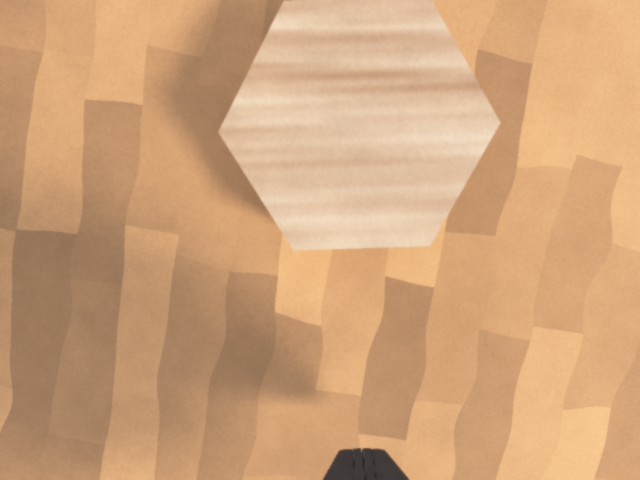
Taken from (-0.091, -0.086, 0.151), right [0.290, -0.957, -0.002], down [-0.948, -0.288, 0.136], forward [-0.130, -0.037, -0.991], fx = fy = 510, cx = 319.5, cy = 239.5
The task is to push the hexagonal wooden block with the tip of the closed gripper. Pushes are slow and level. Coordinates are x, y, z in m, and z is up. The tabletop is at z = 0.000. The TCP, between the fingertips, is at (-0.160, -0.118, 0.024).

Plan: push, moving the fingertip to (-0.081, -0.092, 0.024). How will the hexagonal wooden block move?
It slides along with almost no turn.
